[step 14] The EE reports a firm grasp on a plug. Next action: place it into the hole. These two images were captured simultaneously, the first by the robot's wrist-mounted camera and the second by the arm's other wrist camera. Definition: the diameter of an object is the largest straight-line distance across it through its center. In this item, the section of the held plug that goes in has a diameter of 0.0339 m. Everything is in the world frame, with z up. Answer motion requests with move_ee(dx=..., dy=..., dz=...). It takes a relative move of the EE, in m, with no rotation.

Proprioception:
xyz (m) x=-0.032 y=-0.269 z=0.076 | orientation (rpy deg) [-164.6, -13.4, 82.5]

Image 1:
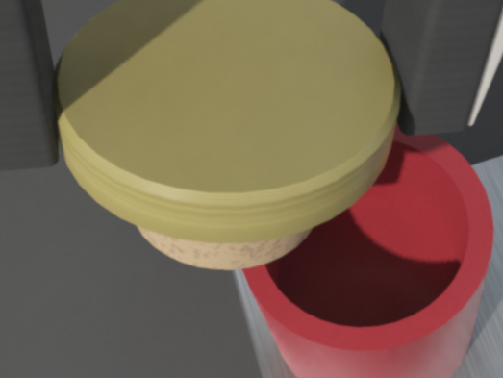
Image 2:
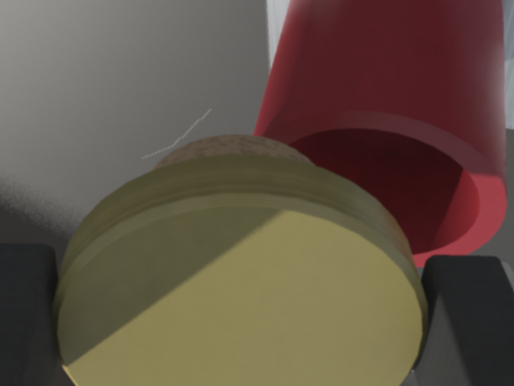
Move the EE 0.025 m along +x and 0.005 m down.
move_ee(dx=0.025, dy=0.000, dz=-0.005)
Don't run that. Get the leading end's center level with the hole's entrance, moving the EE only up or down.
move_ee(dx=0.000, dy=0.000, dz=-0.012)
